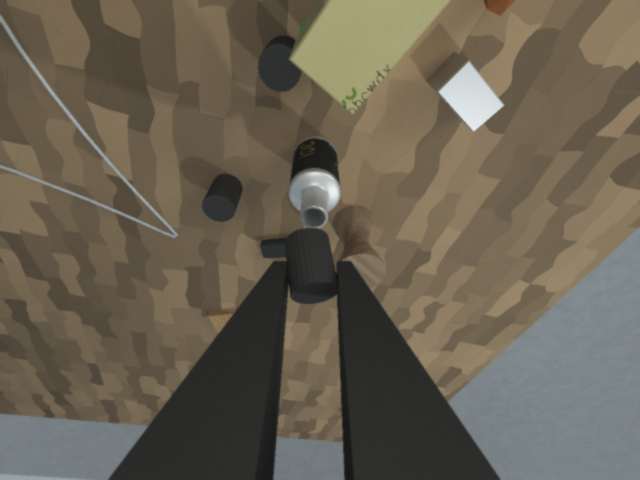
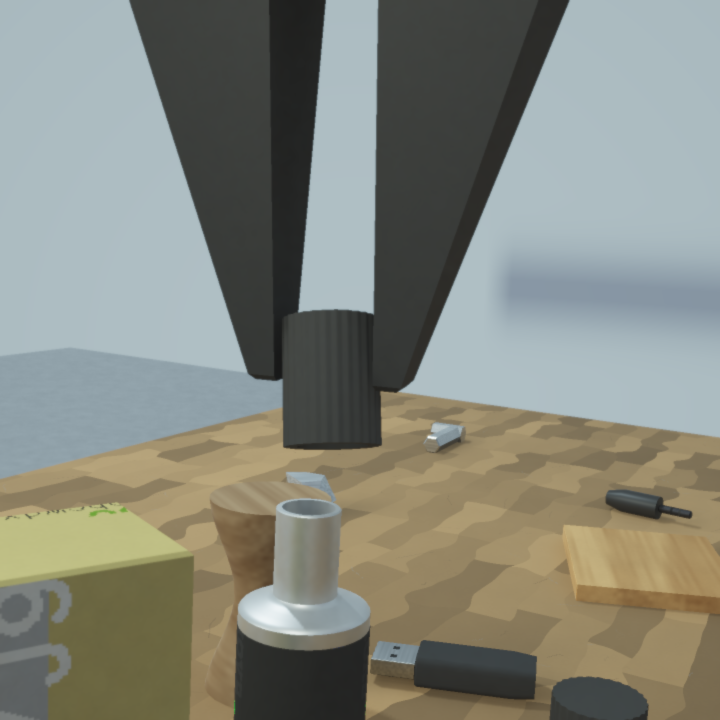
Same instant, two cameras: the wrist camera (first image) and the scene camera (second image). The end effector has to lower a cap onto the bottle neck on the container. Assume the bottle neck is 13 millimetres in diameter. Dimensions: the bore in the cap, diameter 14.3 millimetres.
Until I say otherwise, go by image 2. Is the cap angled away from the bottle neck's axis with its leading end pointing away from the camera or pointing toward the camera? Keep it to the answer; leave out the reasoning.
Toward

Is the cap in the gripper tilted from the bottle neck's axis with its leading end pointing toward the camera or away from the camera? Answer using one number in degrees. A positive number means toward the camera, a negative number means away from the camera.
+18

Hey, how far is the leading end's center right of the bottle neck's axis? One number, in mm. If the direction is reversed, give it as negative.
+4.1

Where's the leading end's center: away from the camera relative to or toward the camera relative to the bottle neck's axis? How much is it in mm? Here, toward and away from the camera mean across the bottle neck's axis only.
2.7 mm away

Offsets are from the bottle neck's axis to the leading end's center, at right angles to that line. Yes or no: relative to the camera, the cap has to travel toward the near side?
Yes

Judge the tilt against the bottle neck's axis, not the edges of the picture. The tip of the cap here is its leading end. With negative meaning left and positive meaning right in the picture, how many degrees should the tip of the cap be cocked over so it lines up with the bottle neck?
-3°

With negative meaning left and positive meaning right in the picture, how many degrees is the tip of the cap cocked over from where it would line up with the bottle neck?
3°
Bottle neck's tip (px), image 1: (314, 218)
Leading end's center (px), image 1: (306, 240)
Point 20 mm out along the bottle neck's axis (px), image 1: (313, 246)
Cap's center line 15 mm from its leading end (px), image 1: (311, 270)
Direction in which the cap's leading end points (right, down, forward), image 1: [-0.15, -0.82, 0.56]
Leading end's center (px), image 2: (332, 446)
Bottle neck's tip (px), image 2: (308, 507)
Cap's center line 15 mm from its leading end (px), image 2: (331, 372)
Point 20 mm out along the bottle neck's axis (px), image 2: (313, 408)
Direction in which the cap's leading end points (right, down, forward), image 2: [0.02, 0.99, -0.16]
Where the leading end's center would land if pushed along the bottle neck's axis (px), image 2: (329, 504)
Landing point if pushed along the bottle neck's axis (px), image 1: (307, 224)
